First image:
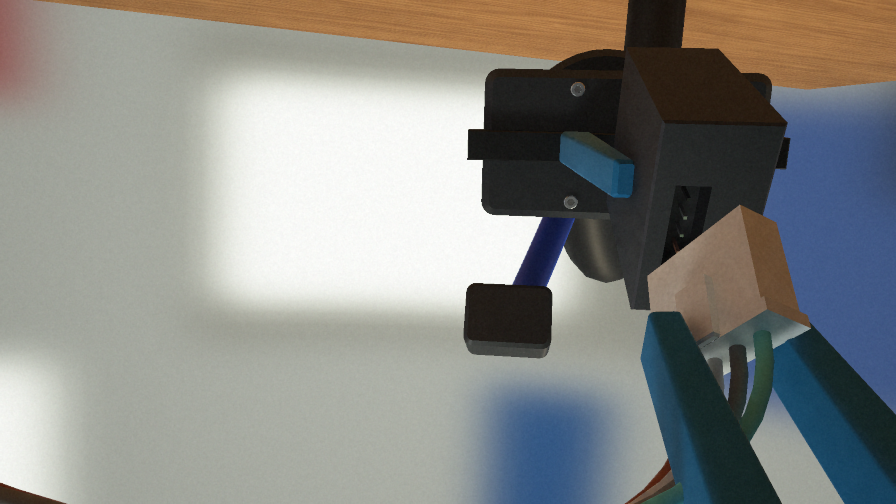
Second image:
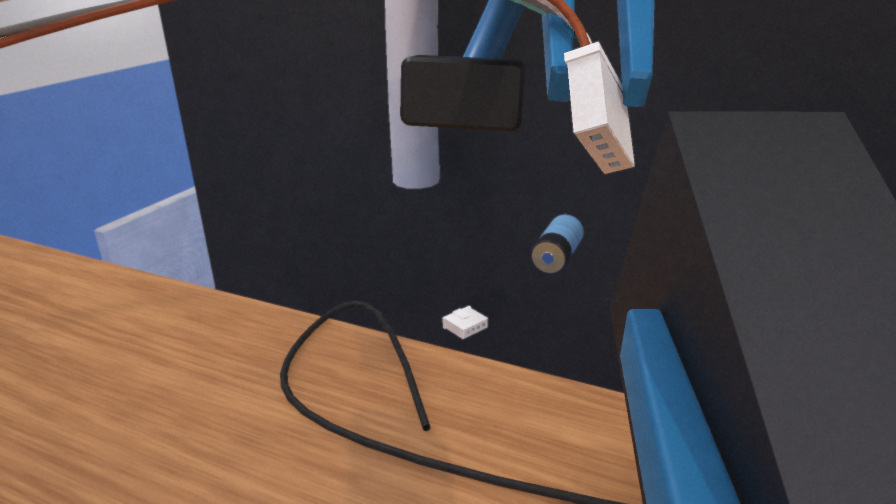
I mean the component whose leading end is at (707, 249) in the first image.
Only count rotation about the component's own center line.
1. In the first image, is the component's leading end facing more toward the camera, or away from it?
away

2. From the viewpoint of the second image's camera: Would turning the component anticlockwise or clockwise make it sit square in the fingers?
clockwise
